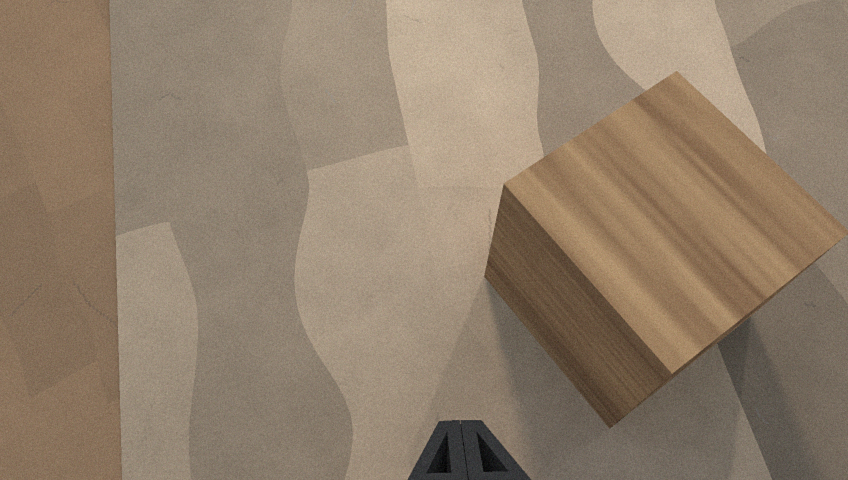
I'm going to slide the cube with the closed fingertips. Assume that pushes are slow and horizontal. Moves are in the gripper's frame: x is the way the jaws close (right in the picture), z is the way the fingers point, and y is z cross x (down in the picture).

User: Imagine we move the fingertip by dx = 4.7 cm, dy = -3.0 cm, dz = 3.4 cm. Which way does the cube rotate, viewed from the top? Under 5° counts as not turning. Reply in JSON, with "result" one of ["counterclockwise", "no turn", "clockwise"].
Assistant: {"result": "no turn"}

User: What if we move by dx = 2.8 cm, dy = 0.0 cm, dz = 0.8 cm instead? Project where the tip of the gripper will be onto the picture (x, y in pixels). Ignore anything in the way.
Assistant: [582, 411]

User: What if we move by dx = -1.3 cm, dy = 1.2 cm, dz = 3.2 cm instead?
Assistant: [400, 400]

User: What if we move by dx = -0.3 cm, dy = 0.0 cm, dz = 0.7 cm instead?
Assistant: [445, 418]

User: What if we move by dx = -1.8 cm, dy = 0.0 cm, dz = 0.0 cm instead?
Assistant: [376, 440]

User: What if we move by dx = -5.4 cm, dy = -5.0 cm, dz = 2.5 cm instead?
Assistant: [202, 180]

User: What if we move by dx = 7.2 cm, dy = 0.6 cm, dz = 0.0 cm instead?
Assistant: [792, 453]

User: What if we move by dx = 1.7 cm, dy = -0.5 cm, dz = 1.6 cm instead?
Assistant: [528, 375]
